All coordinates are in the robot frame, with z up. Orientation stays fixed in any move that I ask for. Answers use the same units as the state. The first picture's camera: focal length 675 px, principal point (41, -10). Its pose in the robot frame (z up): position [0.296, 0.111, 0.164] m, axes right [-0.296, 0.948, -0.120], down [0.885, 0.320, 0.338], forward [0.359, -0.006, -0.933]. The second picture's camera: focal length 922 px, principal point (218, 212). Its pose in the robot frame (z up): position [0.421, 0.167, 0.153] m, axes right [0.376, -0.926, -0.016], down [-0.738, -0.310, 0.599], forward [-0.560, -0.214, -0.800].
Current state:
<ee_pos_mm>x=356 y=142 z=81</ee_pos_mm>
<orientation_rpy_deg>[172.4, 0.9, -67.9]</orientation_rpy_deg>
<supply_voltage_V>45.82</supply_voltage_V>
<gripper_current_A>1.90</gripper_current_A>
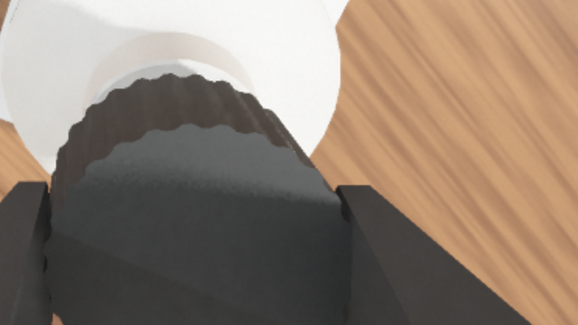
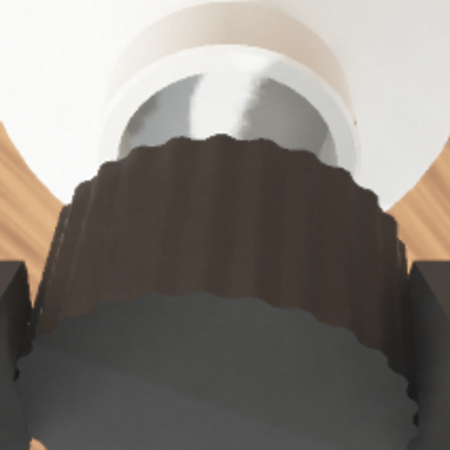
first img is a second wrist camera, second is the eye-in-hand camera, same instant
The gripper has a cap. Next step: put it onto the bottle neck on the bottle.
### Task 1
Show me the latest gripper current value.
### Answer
1.90 A

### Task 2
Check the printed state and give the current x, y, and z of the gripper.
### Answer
x=356 y=142 z=81
